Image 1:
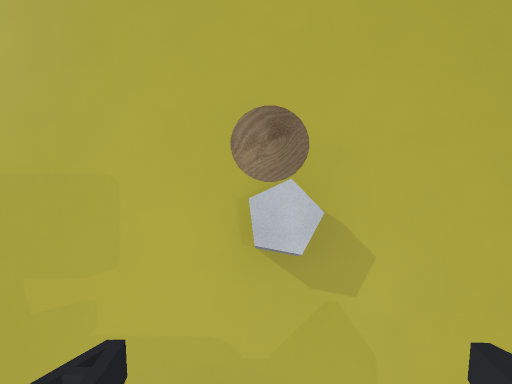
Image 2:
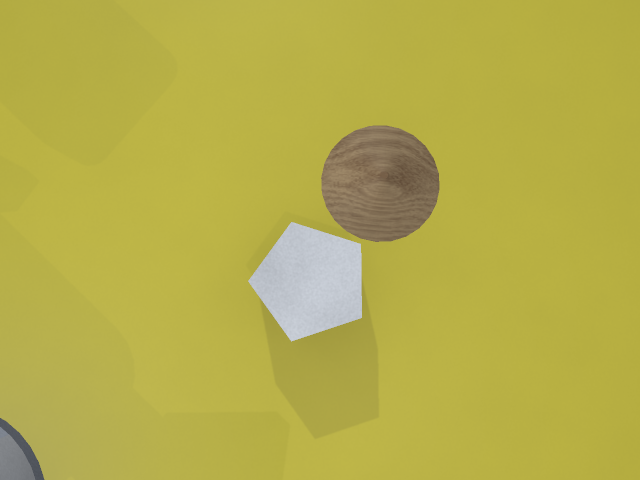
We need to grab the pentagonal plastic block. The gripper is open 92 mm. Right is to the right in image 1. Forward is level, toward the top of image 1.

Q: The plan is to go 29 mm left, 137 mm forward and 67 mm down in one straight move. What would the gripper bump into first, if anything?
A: Nothing
